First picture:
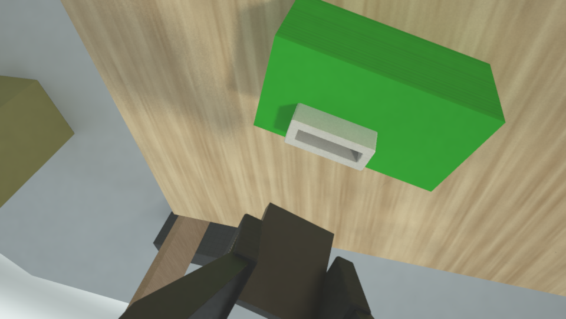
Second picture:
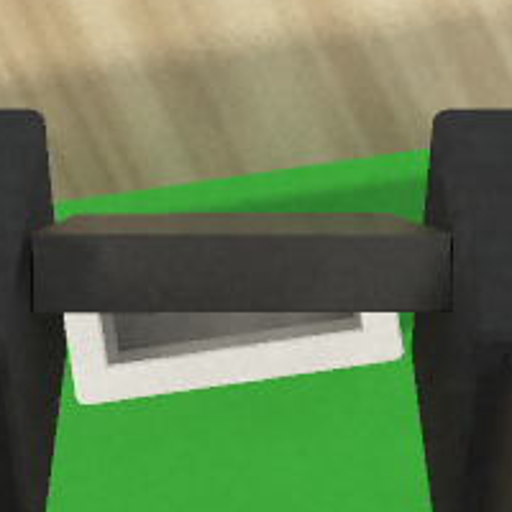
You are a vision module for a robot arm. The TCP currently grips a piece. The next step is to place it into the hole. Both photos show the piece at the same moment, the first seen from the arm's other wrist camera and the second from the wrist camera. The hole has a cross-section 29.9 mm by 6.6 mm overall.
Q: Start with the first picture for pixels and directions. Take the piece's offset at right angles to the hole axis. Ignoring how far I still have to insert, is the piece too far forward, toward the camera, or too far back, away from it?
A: It's too far back.

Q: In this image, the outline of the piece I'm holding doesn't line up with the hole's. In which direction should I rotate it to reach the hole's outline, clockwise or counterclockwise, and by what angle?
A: Counterclockwise, 8°.

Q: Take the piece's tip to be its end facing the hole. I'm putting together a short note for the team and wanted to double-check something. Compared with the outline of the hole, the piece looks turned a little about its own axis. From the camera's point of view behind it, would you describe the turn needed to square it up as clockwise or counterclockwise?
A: Counterclockwise

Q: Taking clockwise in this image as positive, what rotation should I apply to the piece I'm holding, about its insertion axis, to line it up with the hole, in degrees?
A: -8°

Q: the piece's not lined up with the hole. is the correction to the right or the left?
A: to the right

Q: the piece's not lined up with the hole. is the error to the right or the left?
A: to the left

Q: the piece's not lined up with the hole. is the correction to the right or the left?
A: to the right

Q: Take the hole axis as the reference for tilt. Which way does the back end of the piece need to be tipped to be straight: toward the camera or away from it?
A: The back end needs to be tipped away from the camera.

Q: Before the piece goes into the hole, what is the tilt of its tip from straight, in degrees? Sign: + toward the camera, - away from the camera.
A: -2°

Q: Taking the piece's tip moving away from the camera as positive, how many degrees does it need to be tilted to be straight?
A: -2°
